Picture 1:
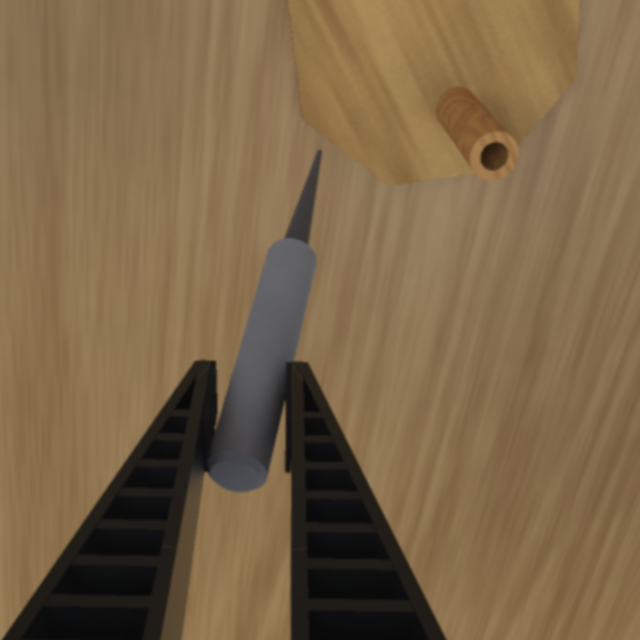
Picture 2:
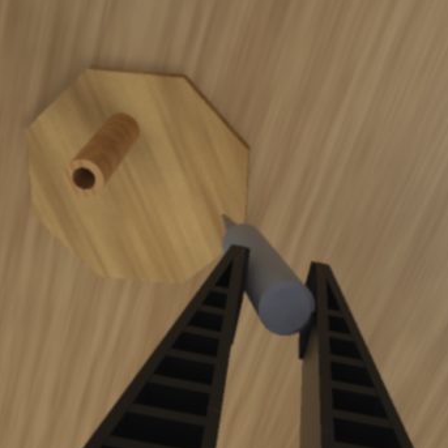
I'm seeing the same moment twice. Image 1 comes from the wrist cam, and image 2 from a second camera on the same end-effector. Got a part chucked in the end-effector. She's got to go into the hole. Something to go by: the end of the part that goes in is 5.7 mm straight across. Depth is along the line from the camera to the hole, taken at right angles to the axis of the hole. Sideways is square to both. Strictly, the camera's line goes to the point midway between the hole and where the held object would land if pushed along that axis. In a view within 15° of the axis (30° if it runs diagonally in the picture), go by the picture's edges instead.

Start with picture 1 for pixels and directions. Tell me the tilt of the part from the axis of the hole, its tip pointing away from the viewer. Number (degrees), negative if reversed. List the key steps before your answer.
Tip at (319, 151)
50 mm back along its center line: (282, 296)
If it were straight, that would be at (339, 231)
The difference has a component of 33.6 px away from the viewer
At about 5.19 px/mm, that's 33.6 / 5.19 = 6.5 mm
Its back end leans asin(6.5 / 50) = 7° that way, so its tip points toward the viewer
Answer: -7
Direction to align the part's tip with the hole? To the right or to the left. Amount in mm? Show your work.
Tip at (319, 151), hole at (494, 156)
Gap along the axis ≈ 0.3 mm
Pushed straight in, it lands at (319, 151)
Its miss has a component of 152.8 px to the left
Scale that way ≈ 4.64 px/mm
Offset = 152.8 / 4.64 = 32.9 mm
Answer: Right, 32.9 mm
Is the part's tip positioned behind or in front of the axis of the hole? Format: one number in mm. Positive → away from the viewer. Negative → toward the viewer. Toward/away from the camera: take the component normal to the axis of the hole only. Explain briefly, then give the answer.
Picture 1: tip at (319, 151), hole at (494, 156)
Picture 2: tip at (223, 216), hole at (84, 178)
Let g be the gap along the axis, d the offset away from picture 1's camera, and s the offset to the right in picture 1
s ≈ -32.9 mm
In picture 1 it looks -25.7 mm out along the axis: 0.37 g + 0.91 d + 0.19 s = -25.7
In picture 2 it looks -15.7 mm out along the axis: 0.45 g - 0.45 d + 0.77 s = -15.7
Solving: g = 0.0 mm, d = -21.4 mm
Answer: -21.4
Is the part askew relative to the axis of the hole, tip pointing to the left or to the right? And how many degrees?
Right, 18 degrees
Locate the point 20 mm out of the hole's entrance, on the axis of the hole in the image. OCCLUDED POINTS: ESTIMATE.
(516, 184)
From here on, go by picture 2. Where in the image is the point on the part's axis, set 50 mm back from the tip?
(250, 254)
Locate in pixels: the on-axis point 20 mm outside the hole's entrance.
(61, 206)
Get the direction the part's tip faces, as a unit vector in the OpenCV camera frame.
[-0.20, -0.30, 0.93]
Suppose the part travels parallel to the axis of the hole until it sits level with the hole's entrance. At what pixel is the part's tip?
(223, 215)
